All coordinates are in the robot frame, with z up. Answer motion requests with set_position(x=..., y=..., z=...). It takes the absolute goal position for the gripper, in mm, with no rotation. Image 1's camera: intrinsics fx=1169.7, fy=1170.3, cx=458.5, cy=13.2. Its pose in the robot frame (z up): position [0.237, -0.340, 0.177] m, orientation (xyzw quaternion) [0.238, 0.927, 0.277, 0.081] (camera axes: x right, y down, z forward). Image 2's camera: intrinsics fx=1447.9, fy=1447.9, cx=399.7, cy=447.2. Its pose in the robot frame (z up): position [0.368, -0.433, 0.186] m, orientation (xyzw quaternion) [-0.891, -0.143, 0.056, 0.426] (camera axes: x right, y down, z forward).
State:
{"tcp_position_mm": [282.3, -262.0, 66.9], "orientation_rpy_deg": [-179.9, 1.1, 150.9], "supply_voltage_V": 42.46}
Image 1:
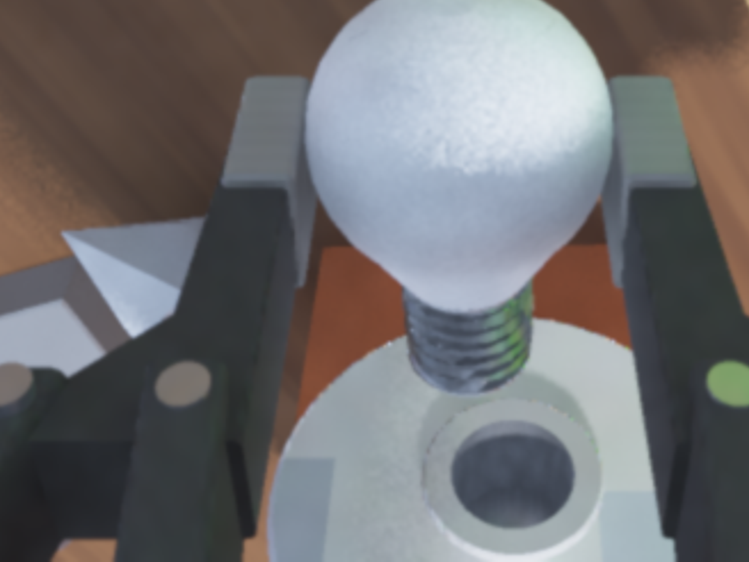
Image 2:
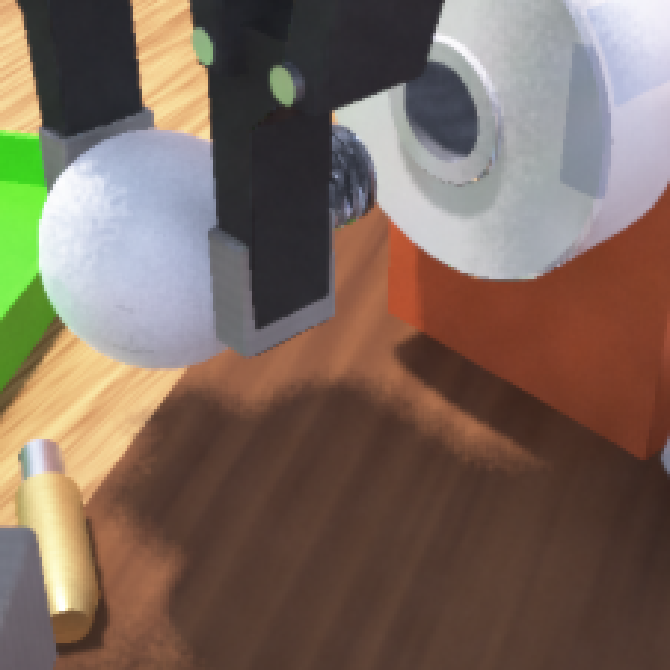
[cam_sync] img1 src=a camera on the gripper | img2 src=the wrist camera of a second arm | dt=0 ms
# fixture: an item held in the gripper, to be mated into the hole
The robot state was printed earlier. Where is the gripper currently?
[282.3, -262.0, 66.9]

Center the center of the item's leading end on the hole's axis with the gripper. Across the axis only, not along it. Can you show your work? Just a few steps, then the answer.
Now at [282.3, -262.0, 66.9]
Move by [-4.9, 2.5, -1.3]
x: 282.3 - 4.9 = 277.4
y: -262.0 + 2.5 = -259.5
z: 66.9 - 1.3 = 65.6
Answer: set_position(x=277.4, y=-259.5, z=65.6)

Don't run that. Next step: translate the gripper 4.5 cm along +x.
set_position(x=327.3, y=-262.0, z=66.9)
